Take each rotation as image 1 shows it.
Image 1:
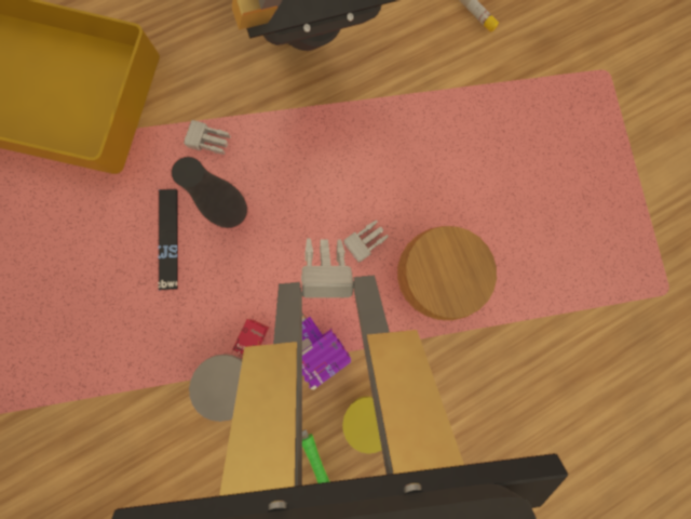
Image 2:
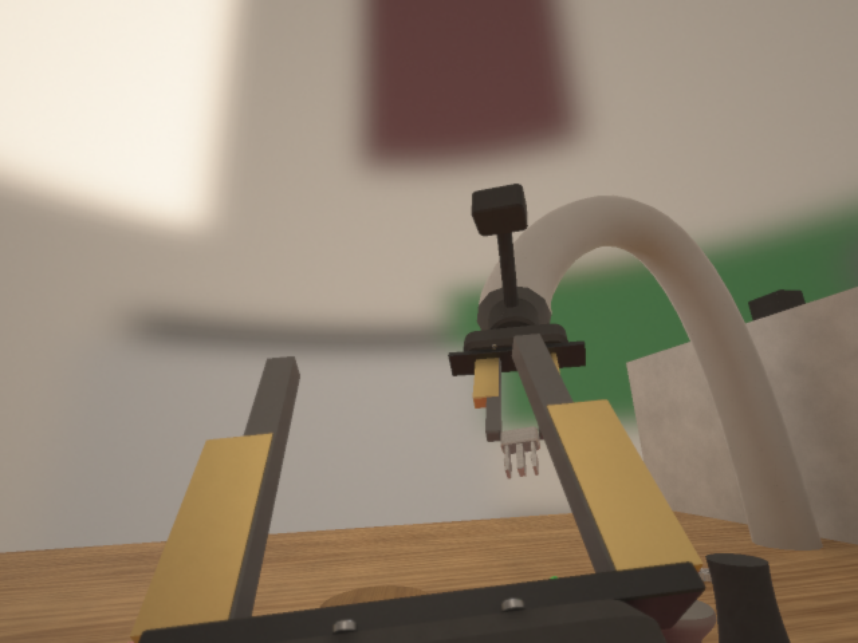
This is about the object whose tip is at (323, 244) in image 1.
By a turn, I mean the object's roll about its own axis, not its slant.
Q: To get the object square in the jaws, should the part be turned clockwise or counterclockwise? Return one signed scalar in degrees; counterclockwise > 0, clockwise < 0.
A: 8
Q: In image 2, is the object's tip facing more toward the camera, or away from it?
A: Toward
